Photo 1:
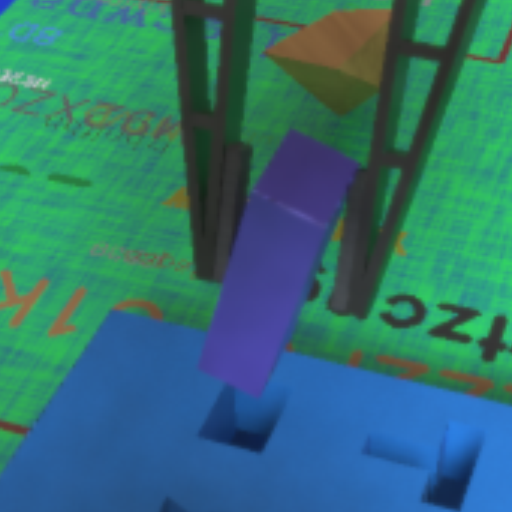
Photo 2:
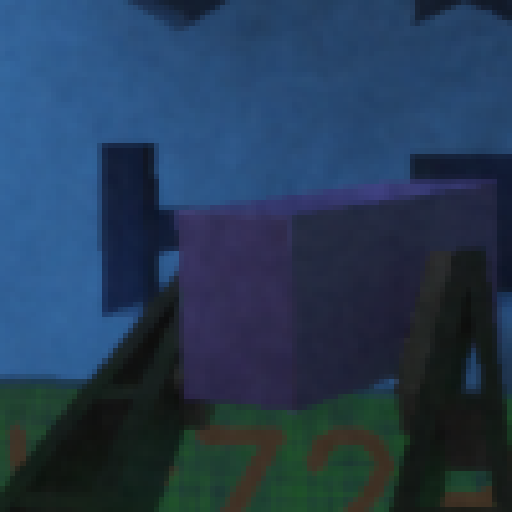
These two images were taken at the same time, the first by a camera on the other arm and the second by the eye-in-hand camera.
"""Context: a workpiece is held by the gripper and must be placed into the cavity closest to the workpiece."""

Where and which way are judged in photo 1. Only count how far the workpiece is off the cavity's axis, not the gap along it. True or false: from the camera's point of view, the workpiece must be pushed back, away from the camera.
False
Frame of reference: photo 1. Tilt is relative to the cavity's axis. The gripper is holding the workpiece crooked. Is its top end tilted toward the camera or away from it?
toward
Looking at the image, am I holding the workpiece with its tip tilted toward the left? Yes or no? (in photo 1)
Yes
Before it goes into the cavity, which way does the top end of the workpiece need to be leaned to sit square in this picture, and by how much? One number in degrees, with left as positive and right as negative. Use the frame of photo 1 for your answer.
16°
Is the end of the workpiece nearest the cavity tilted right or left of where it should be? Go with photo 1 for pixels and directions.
left
